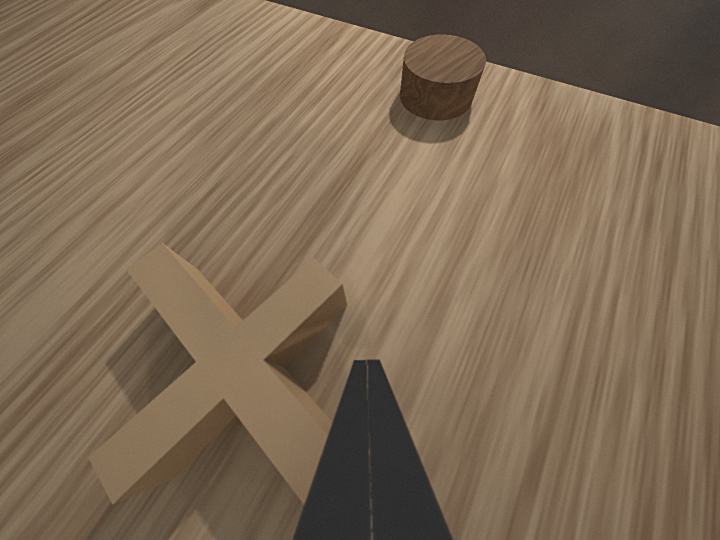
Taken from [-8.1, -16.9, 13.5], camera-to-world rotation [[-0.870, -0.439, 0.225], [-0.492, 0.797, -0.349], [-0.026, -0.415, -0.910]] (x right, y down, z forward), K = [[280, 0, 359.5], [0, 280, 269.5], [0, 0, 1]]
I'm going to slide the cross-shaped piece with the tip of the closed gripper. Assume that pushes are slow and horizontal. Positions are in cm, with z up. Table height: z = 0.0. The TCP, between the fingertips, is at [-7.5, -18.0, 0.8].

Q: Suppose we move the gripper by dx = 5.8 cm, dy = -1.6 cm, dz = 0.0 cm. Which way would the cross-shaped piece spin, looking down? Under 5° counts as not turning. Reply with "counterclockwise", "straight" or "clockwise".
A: counterclockwise

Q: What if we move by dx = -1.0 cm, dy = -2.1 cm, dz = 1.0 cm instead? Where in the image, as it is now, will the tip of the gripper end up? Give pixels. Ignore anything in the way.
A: [411, 329]

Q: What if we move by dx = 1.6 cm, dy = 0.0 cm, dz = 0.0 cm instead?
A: [336, 347]
